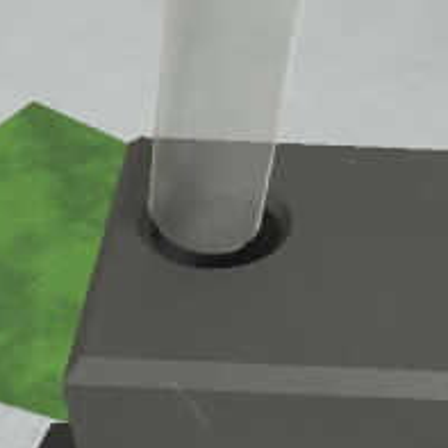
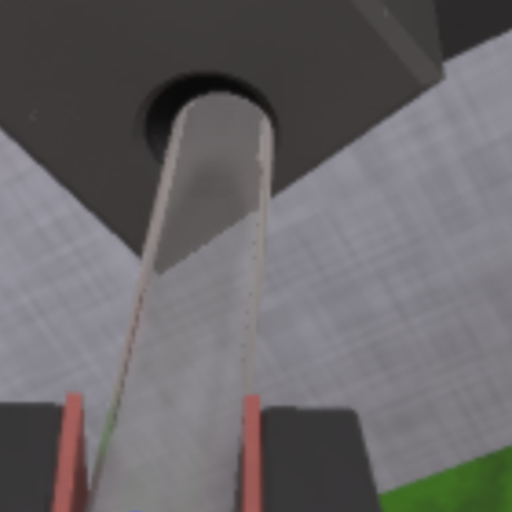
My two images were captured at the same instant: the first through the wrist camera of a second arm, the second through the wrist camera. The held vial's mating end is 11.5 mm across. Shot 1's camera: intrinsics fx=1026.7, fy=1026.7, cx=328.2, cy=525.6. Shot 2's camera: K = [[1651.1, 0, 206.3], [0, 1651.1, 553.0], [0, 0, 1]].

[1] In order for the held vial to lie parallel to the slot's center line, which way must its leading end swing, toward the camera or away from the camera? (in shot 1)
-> toward
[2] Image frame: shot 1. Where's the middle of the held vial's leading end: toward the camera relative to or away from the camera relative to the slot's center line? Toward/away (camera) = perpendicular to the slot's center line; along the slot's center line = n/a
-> toward
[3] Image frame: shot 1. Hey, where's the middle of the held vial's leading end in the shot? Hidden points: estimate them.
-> (204, 219)
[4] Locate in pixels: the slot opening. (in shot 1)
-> (215, 221)
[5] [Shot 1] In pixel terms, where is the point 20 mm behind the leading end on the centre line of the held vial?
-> (229, 39)
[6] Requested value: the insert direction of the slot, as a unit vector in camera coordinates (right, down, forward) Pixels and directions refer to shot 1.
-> [-0.03, 0.63, 0.77]
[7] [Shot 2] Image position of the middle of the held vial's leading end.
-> (222, 140)
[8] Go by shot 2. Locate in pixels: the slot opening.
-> (206, 136)
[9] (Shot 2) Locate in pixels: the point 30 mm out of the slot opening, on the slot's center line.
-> (200, 307)
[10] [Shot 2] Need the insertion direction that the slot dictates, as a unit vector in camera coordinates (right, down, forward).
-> [0.02, -0.73, 0.68]
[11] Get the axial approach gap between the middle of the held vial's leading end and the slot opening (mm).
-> 1.3 mm
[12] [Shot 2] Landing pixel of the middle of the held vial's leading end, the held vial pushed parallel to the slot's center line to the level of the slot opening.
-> (222, 134)
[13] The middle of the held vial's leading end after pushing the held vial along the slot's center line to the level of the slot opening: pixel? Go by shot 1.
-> (205, 230)
